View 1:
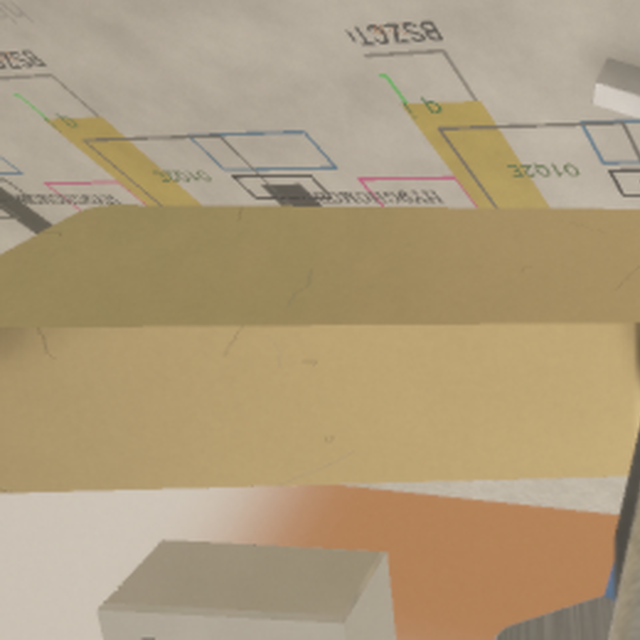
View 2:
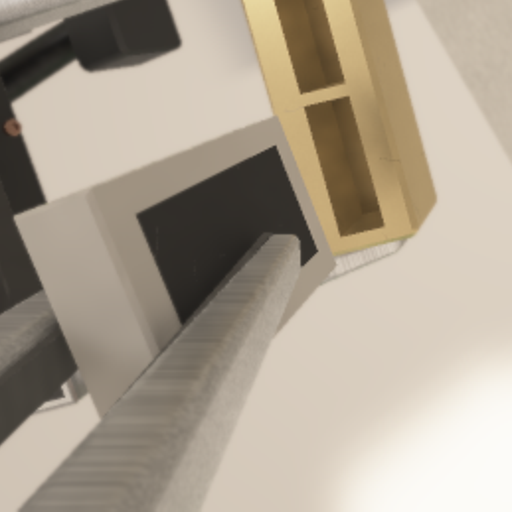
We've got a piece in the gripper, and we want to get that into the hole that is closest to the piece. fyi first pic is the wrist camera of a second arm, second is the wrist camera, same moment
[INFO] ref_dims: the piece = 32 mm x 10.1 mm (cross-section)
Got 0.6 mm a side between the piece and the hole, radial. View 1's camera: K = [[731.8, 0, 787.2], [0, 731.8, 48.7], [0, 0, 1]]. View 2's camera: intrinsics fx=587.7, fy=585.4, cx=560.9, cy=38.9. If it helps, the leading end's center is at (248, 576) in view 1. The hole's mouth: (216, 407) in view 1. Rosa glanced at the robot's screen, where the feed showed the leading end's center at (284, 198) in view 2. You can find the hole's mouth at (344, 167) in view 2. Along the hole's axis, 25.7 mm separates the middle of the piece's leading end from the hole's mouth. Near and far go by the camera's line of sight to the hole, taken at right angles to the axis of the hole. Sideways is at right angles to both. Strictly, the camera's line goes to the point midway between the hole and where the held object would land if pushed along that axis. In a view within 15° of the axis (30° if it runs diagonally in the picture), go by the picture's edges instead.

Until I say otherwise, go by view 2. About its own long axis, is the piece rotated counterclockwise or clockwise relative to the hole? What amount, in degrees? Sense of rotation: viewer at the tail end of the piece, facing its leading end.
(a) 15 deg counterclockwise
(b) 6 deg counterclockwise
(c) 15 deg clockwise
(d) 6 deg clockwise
b
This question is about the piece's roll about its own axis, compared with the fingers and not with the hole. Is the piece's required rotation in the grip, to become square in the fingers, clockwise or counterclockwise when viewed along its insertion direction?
Clockwise
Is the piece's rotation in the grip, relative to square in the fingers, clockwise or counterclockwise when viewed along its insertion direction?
Counterclockwise
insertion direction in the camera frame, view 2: [0.01, -0.07, 1.00]
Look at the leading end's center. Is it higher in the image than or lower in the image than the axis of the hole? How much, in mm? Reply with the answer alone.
1 mm higher
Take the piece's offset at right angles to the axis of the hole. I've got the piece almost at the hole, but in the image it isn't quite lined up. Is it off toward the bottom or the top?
top
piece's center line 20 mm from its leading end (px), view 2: (225, 239)
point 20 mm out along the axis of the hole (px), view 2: (307, 194)
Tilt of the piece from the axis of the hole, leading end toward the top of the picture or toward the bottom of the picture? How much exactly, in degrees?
0 deg
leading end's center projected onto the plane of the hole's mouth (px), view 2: (336, 162)
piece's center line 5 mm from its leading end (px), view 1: (253, 604)
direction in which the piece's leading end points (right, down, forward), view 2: [0.01, -0.07, 1.00]
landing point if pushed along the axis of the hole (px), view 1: (222, 416)
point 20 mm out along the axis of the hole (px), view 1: (237, 532)
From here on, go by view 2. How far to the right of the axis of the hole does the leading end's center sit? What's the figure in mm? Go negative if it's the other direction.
-2
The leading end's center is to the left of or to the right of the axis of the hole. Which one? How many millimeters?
2 mm left
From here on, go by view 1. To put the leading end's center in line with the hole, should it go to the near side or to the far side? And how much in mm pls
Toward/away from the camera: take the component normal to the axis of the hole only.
2 mm to the far side
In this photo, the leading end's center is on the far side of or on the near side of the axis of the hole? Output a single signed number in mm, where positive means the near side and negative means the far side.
+2
